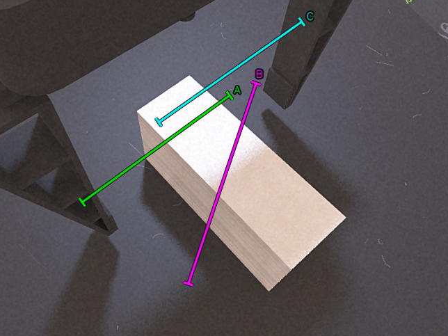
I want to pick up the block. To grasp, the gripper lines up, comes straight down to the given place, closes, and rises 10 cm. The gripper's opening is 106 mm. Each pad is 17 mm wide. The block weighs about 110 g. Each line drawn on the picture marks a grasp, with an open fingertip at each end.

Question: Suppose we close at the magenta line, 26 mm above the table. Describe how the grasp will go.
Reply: It's held firmly, and lifts cleanly.
